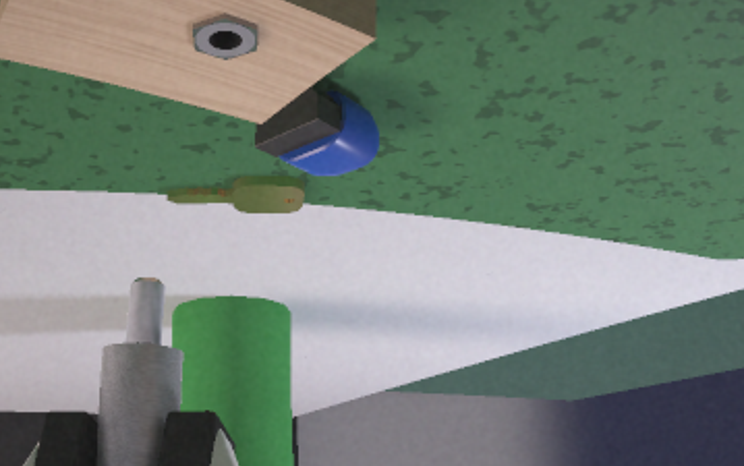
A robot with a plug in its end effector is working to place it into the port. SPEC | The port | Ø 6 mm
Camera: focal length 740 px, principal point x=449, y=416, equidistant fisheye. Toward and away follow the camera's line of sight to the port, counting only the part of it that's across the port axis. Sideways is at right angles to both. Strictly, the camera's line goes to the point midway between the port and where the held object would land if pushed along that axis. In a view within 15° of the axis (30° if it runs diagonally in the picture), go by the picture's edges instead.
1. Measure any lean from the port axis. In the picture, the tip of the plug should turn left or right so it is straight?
left

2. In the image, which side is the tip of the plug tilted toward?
Right

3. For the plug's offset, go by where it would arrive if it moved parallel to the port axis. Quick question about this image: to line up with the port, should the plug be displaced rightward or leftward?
It should be displaced rightward.
